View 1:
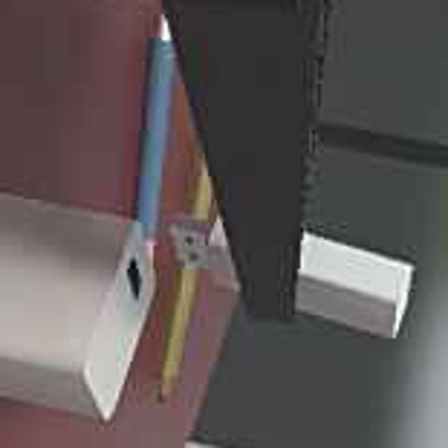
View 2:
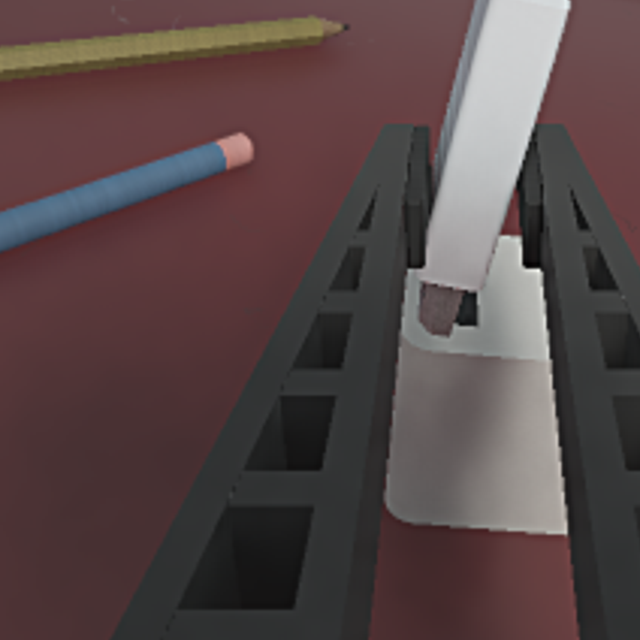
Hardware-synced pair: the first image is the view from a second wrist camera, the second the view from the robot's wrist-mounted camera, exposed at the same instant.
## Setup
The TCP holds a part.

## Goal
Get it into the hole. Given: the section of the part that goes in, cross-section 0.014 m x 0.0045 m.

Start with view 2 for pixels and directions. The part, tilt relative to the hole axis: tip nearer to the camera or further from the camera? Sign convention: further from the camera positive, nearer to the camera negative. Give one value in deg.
+2.1
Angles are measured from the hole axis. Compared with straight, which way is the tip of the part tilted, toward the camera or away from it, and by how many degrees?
Away from the camera, 2.1°
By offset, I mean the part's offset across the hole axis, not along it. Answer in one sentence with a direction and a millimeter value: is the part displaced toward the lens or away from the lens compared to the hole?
It is displaced 16 mm toward the lens.
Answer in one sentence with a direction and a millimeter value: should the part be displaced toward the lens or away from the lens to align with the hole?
It should be displaced 16 mm away from the lens.
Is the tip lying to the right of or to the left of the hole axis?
left
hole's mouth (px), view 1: (134, 278)
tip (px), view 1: (177, 233)
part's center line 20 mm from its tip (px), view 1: (266, 261)
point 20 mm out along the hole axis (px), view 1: (221, 297)
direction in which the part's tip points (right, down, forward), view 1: [-0.94, -0.29, 0.20]
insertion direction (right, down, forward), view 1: [-0.98, -0.20, 0.09]
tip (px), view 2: (435, 301)
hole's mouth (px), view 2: (461, 296)
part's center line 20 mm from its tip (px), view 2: (469, 181)
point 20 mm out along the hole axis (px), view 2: (475, 186)
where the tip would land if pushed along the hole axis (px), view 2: (428, 360)
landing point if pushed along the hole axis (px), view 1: (130, 224)
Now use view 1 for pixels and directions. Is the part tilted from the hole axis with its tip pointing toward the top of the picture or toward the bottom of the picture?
up
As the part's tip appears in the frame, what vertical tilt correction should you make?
Tip tilted down
